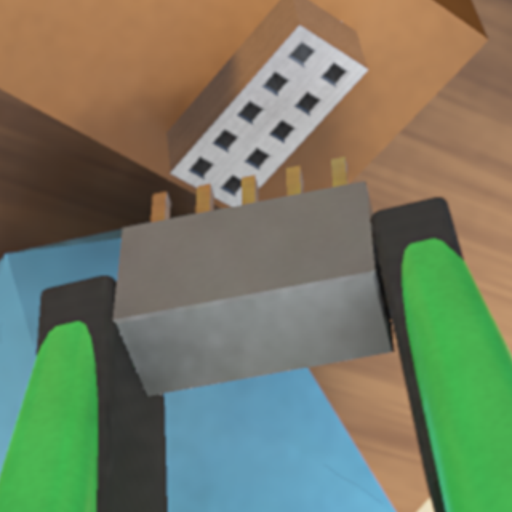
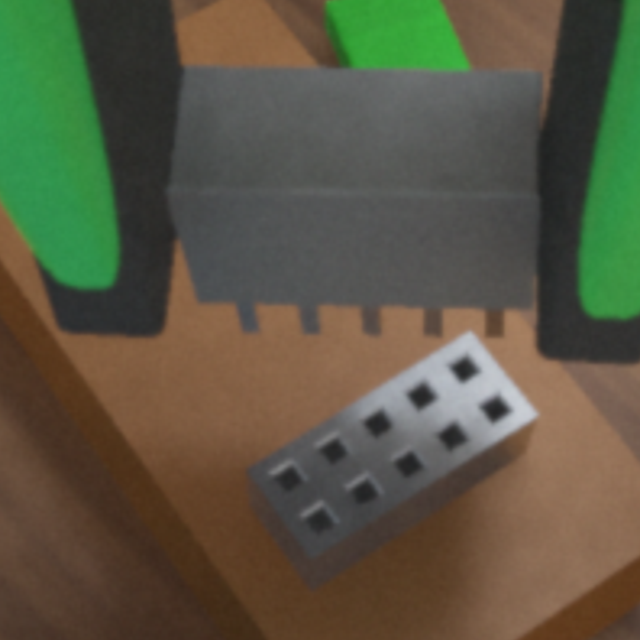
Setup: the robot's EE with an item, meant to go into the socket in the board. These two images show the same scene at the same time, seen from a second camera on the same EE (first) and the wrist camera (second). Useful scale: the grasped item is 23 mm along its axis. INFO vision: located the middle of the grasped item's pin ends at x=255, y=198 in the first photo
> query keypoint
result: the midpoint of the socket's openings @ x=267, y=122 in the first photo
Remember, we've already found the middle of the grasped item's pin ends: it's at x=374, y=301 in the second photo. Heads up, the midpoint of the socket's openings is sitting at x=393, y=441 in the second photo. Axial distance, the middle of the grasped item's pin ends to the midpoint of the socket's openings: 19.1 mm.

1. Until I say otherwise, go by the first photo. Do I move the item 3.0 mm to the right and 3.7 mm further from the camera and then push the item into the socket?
Not yet. Swing the item's tail end 6 degrees to the right, pivoting on its leading end. Turn it 38 degrees anticlockwise, as seen from its tail end. Then make that move, and slide it straight in.
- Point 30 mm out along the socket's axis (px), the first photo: x=298, y=282
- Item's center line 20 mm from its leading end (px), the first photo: x=256, y=318
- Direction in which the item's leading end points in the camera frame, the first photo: [-0.04, -0.67, 0.74]
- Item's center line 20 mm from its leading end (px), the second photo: x=358, y=153
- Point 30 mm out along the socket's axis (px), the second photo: x=411, y=277
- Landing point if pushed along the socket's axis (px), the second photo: x=367, y=402
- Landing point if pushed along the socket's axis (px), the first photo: x=238, y=102

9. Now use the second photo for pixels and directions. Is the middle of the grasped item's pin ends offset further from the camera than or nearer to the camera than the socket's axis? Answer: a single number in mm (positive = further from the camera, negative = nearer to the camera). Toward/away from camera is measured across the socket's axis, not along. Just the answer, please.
3.9

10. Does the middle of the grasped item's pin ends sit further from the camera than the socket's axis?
Yes
